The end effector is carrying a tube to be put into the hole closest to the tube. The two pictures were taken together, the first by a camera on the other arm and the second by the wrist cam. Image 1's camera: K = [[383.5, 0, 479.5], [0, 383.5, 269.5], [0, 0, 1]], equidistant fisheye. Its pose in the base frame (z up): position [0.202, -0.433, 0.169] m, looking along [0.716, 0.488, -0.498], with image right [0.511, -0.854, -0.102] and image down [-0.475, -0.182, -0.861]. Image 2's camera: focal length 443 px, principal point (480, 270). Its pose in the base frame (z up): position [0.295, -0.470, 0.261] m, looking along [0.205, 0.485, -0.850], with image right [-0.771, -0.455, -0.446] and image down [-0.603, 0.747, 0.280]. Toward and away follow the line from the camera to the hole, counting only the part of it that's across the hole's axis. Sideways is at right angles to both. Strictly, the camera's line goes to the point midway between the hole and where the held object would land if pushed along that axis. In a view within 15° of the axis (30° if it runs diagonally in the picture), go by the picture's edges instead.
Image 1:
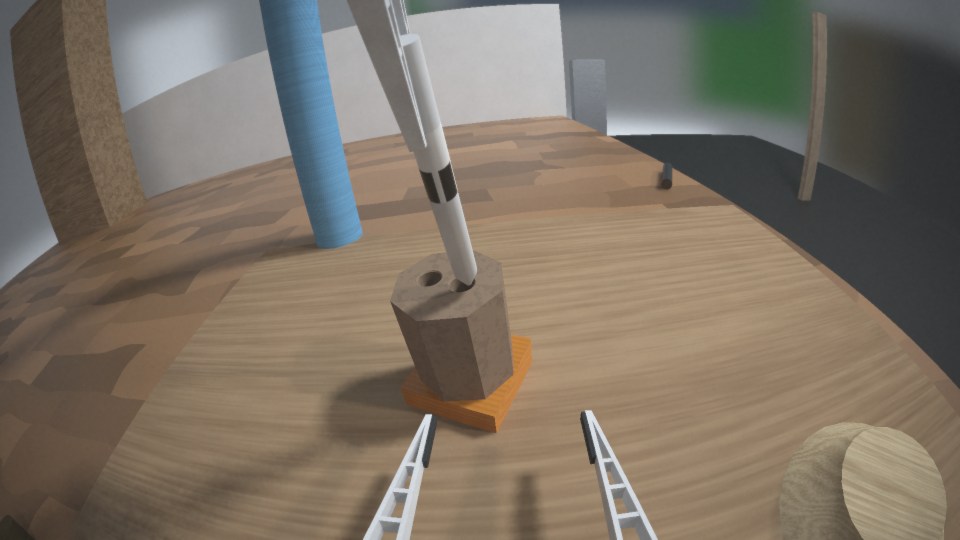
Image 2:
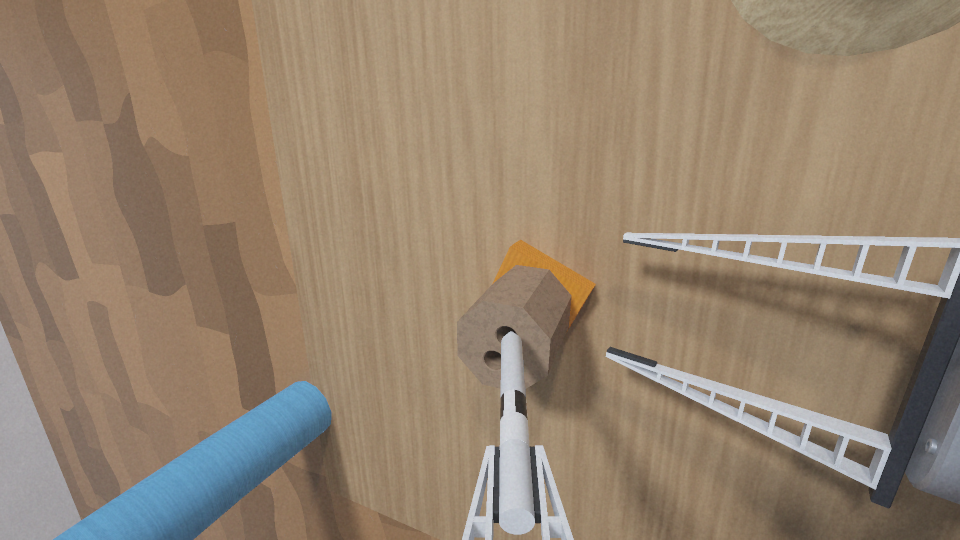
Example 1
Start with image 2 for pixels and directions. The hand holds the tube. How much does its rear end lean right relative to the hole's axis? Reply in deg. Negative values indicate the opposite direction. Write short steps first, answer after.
Leading end at (511, 333)
50 mm back along its center line: (513, 401)
If it were straight, that would be at (470, 395)
The difference has a component of 38.8 px right
At about 2.78 px/mm, that's 38.8 / 2.78 = 14.0 mm
Its rear end leans asin(14.0 / 50) = 16° that way, so its leading end points left
So: +16

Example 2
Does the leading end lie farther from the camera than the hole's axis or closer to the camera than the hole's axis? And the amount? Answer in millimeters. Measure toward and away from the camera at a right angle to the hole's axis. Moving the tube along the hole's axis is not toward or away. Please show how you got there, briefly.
Image 2: leading end at (511, 333), hole at (506, 337)
Image 1: leading end at (468, 283), hole at (461, 283)
Let g be the gap along the axis, d the offset away from image 2's camera, and s the offset to the right in image 2
s ≈ 1.0 mm
In image 2 it looks -2.7 mm out along the axis: 0.55 g + 0.83 d = -2.7
In image 1 it looks -0.5 mm out along the axis: 0.81 g + 0.37 d - 0.47 s = -0.5
Solving: g = 2.1 mm, d = -4.6 mm
So: closer, 4.6 mm

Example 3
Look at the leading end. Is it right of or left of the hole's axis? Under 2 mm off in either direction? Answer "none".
none
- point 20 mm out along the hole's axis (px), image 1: (452, 242)
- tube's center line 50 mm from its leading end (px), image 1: (442, 191)
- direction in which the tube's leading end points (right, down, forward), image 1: [0.14, 0.58, 0.80]
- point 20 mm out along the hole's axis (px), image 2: (492, 358)
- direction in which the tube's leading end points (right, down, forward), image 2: [0.05, -0.36, 0.93]
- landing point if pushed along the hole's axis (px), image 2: (512, 331)
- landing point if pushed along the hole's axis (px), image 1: (469, 286)

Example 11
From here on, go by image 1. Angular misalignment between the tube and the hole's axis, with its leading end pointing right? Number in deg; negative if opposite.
+3

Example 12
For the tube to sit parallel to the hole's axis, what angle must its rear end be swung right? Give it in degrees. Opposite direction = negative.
+3
